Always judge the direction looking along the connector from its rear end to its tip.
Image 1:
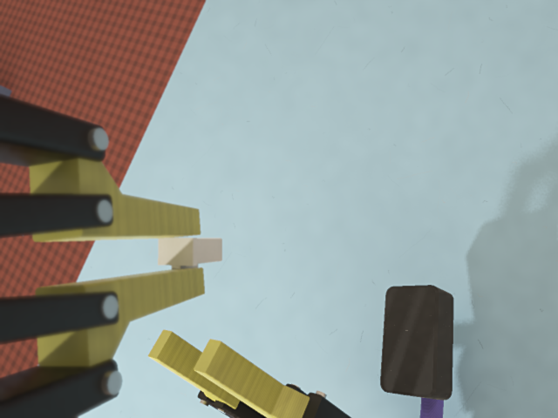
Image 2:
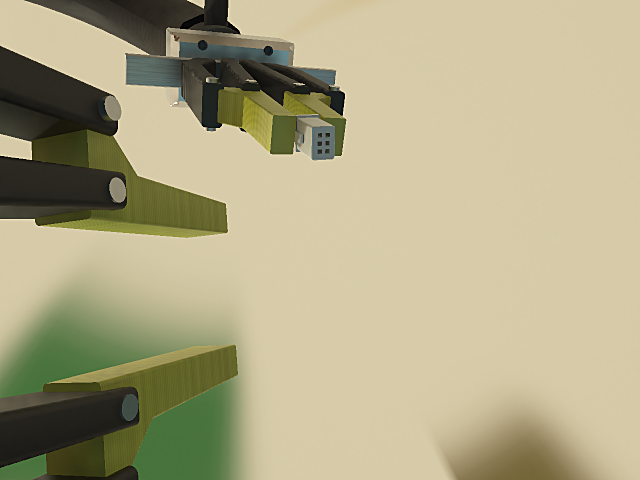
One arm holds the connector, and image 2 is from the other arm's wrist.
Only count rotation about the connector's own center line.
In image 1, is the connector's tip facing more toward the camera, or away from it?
Away

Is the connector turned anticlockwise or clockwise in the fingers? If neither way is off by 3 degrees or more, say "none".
Clockwise
